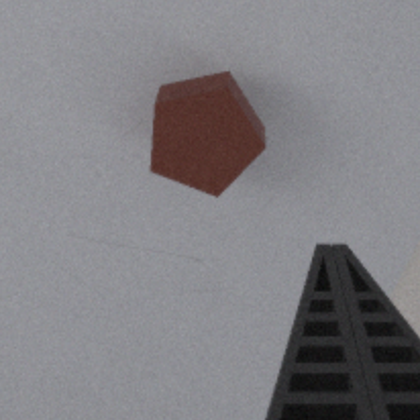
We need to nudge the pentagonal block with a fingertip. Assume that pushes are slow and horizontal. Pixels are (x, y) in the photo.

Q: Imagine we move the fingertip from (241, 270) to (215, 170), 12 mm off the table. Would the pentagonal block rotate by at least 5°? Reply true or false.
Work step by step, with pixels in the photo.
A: In the photo, it goes mostly up.
The center of mass is at (204, 131).
The push's line passes through the center of mass.
Pushing up, through the center of mass, slides it with almost no turn.
Answer: false
